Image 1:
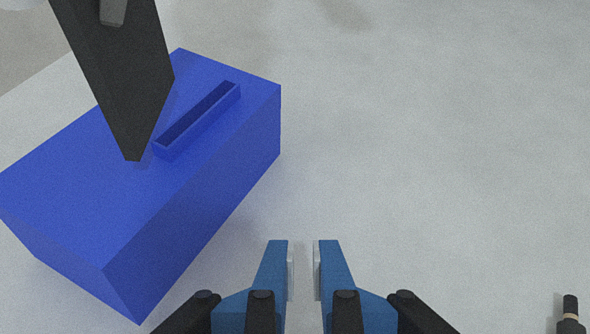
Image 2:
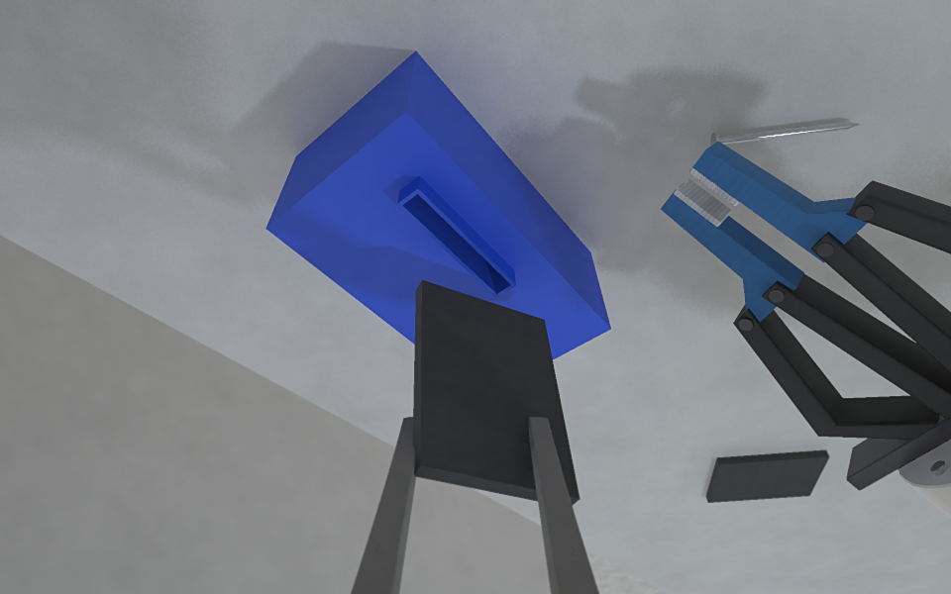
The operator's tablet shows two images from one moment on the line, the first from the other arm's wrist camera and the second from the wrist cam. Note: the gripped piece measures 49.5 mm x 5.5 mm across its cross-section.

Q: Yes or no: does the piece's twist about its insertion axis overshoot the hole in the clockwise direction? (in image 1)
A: No
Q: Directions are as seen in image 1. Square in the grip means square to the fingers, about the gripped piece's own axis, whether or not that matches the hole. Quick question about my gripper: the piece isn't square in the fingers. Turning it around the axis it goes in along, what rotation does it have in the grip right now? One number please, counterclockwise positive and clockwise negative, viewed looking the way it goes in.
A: -27°
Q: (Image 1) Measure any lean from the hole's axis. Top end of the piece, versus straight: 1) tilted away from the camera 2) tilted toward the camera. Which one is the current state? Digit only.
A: 2
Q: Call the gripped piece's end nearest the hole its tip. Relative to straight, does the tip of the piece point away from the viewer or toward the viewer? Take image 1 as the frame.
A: away
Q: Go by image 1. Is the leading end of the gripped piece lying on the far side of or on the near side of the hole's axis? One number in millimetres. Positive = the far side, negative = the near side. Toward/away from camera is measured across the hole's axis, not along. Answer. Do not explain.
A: -8.5
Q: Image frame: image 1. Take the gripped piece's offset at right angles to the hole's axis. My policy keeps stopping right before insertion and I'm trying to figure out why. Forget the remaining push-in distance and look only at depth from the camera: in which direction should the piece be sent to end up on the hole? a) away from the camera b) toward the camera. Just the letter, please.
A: a
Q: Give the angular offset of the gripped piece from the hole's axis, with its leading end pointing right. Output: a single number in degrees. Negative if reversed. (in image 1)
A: 2
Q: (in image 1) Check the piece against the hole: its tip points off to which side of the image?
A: Right
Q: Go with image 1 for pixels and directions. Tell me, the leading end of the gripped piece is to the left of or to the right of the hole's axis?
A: left
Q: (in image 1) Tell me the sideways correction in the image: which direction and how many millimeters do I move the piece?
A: Right, 19.3 mm
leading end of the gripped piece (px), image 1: [152, 116]
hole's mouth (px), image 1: [198, 110]
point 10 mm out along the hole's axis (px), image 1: [195, 92]
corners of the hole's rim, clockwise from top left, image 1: [154, 141], [224, 79], [236, 84], [166, 147]
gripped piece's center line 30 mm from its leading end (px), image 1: [131, 55]
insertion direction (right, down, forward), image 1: [-0.04, 0.67, 0.74]
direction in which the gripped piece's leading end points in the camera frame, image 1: [-0.02, 0.63, 0.78]
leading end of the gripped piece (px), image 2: [482, 305]
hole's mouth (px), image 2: [460, 247]
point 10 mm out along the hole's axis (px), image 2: [460, 265]
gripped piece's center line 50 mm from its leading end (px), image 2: [493, 420]
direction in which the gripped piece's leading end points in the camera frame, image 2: [-0.06, -0.69, 0.73]
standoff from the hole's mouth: 8.5 mm
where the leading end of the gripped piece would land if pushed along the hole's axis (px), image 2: [481, 289]
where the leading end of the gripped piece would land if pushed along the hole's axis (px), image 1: [157, 131]
